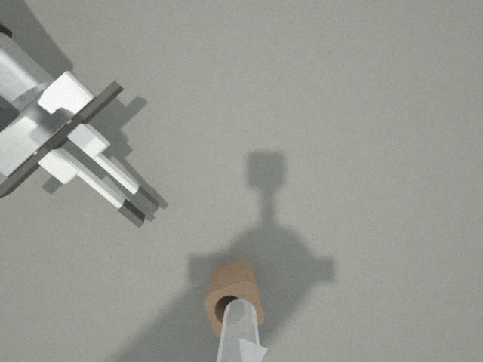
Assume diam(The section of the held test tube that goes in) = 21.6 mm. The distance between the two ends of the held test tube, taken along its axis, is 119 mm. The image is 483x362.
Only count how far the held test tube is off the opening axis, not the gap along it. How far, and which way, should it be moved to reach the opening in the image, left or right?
7.6 mm left
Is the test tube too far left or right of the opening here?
right
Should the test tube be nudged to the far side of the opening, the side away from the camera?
Yes
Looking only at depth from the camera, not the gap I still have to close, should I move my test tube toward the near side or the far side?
Toward the far side.
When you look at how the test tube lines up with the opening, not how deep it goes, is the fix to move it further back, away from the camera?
Yes
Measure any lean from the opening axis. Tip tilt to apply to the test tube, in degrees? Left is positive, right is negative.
+2°
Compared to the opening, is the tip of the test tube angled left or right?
Right.
